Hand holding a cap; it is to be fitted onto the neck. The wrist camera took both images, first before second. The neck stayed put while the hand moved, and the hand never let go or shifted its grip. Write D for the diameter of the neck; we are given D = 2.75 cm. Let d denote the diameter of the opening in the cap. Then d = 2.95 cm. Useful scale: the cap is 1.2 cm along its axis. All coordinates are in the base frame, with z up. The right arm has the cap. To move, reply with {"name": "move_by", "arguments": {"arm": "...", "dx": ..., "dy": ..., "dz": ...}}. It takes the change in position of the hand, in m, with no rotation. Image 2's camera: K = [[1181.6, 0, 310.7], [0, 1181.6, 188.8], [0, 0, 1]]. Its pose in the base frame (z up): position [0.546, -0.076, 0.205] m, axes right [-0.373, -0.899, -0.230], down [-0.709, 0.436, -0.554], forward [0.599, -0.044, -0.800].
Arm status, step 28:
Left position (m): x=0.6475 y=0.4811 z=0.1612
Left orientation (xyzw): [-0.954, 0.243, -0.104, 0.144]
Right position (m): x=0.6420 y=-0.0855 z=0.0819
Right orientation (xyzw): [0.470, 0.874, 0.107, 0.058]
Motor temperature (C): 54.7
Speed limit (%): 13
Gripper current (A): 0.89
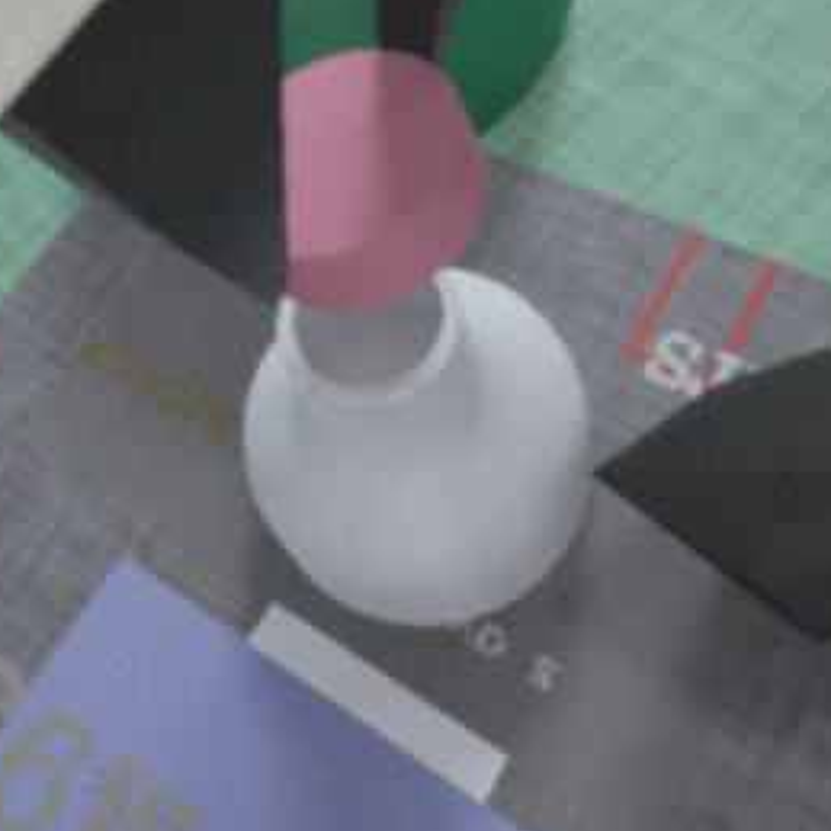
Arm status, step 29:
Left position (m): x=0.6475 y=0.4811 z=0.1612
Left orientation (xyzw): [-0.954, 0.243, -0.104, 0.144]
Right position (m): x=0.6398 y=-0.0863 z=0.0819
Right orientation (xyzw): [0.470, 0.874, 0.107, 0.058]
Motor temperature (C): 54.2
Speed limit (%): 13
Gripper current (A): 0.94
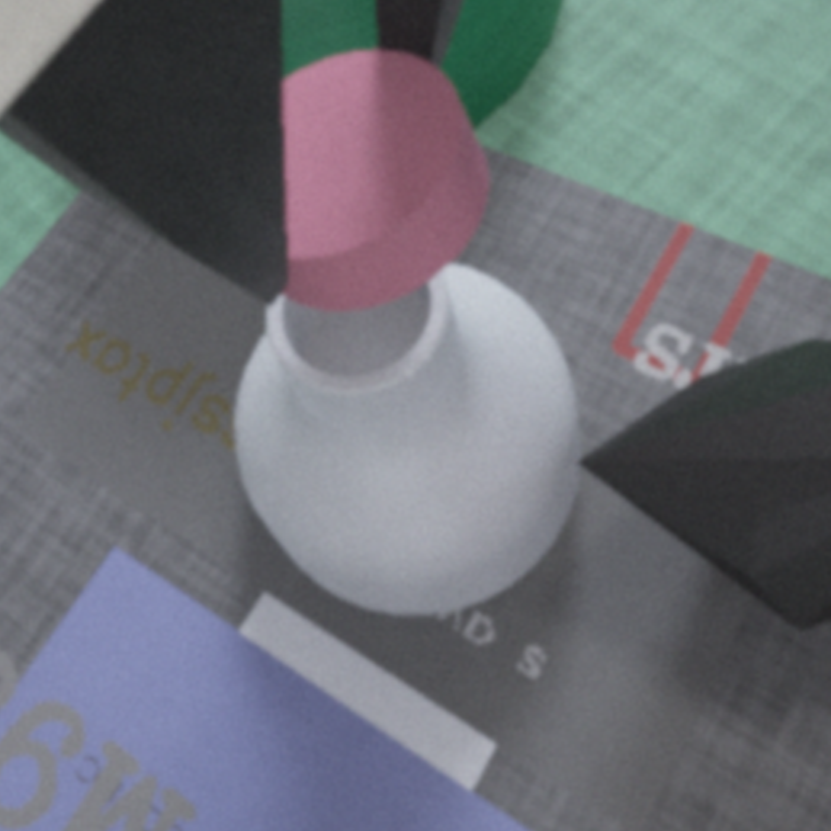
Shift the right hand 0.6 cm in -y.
{"name": "move_by", "arguments": {"arm": "right", "dx": 0.0000, "dy": -0.0060, "dz": 0.0000}}

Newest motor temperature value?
54.2 C

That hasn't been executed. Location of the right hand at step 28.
x=0.6420 y=-0.0855 z=0.0819
